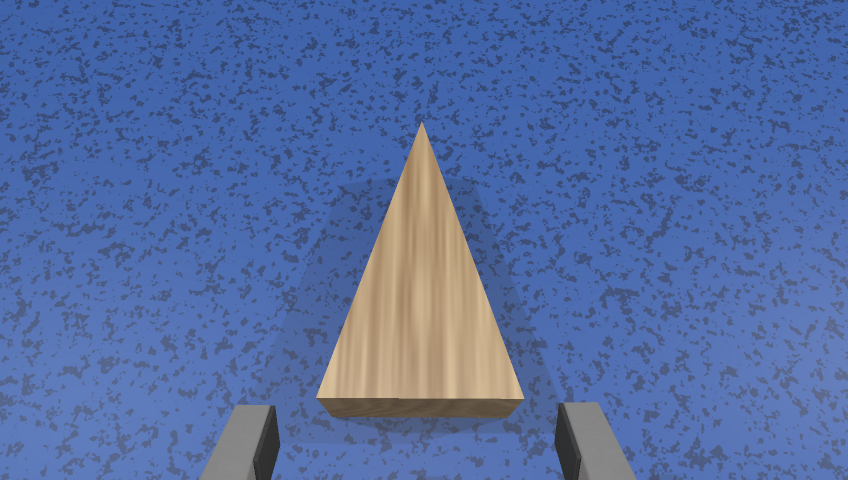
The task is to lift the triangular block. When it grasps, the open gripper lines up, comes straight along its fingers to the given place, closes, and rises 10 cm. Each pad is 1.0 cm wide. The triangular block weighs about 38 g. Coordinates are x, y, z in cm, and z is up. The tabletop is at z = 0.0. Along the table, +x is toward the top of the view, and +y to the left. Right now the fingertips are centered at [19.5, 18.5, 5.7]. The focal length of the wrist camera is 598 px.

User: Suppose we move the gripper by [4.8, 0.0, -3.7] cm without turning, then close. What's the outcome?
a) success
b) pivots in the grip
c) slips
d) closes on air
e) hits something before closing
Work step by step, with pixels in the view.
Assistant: Open fingertips: [322, 269] and [513, 267]
Their height above the table: 2.0 cm
Way in: clear.
The fingers overlap it by 2.3 cm from their tips.
Width at the pads: 3.7 cm
Once gripped, the pads press on it about 25° from head-on.
Weight: about 38 g
Center of mass: [420, 310]
The pads can hold that.
Answer: a

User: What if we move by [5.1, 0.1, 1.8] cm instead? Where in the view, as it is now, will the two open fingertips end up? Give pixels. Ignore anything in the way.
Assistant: [279, 154] and [546, 153]

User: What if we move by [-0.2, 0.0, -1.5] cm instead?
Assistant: [291, 444] and [543, 441]

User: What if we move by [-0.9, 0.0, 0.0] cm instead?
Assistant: [273, 472] and [560, 469]
